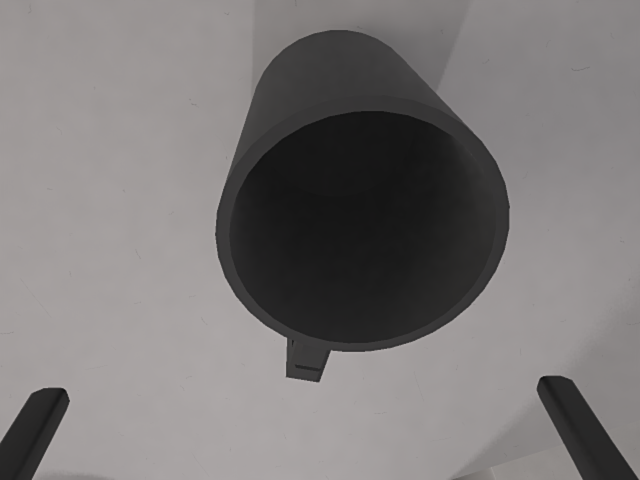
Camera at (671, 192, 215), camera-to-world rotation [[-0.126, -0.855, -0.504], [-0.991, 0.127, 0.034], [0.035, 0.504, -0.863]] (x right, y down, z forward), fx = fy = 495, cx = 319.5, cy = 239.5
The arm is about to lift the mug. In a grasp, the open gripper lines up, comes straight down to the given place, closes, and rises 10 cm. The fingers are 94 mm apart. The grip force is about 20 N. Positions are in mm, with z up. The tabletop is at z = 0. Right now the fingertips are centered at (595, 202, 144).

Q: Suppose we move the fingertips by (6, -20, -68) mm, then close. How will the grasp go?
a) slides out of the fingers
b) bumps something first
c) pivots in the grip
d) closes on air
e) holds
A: e
